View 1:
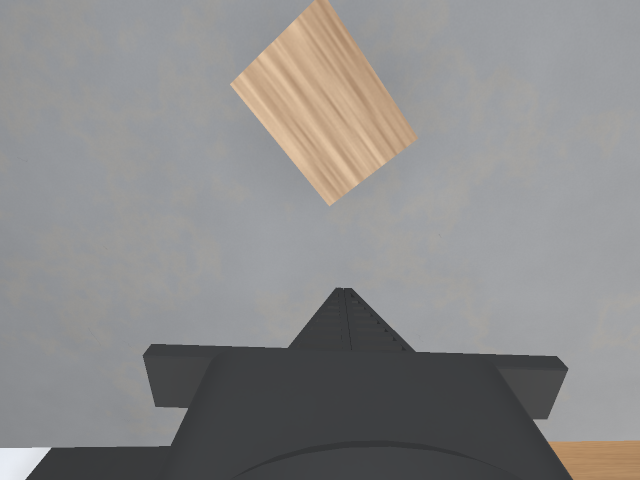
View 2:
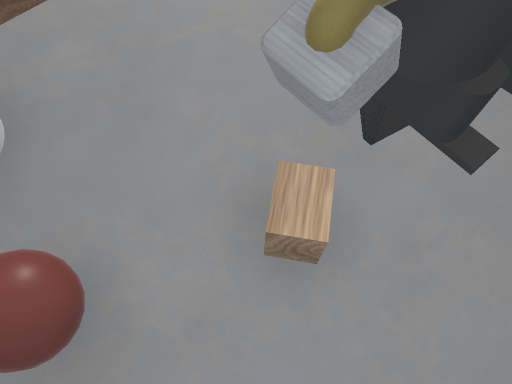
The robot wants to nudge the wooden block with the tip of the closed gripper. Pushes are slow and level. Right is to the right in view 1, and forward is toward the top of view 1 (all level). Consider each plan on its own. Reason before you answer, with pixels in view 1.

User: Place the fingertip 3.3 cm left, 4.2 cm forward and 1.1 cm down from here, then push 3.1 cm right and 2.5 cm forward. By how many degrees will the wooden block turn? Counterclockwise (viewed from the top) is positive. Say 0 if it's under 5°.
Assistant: Center of mass: (326, 112)
Path: (272, 202) to (343, 144)
Looking along the push, its line passes 1.4 cm right of the center of mass.
Pushing on the right turns it counterclockwise.
Answer: 49

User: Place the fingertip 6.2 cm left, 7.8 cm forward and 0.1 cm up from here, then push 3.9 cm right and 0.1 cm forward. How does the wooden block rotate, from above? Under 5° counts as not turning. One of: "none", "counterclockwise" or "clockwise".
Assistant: Center of mass: (326, 112)
Path: (183, 116) to (289, 113)
The line of the push goes through the center of mass.
The fingertip meets that side 37° from head-on, so it slides along it, and the force ends up left of the center of mass.
That turns it clockwise.
Answer: clockwise
